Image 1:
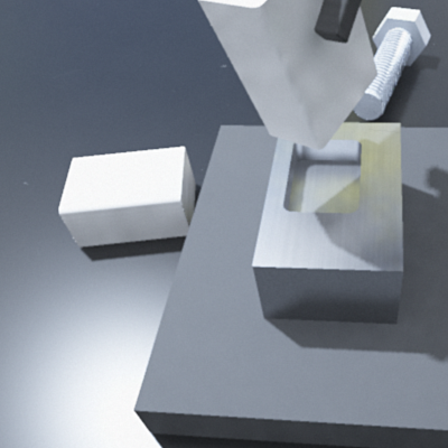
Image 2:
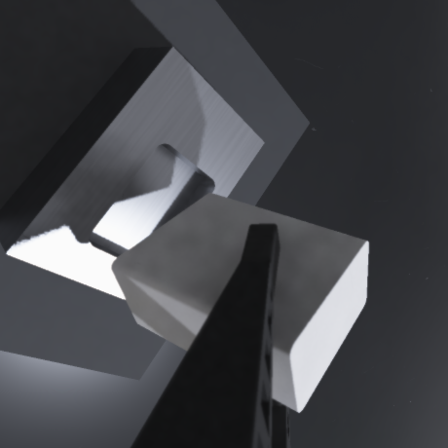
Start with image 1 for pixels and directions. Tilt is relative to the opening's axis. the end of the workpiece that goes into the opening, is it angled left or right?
right
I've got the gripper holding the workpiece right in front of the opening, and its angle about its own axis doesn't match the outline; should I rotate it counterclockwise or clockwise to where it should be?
Rotate it 31.4° counterclockwise.
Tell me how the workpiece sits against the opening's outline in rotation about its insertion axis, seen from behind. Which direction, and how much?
Clockwise, 31.4 degrees
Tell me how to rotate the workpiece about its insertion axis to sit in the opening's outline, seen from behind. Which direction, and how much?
Counterclockwise, 31.4 degrees
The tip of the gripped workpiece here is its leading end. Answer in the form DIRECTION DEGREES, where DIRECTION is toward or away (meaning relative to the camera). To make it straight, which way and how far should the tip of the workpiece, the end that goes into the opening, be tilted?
toward 7.0
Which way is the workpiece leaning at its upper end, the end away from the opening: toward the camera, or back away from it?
Toward the camera
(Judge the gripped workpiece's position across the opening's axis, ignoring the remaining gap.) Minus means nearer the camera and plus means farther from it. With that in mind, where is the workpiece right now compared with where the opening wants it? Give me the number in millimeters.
+9 mm
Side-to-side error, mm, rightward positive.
1 mm
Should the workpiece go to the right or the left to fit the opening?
It should go to the left.
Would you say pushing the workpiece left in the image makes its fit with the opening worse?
No
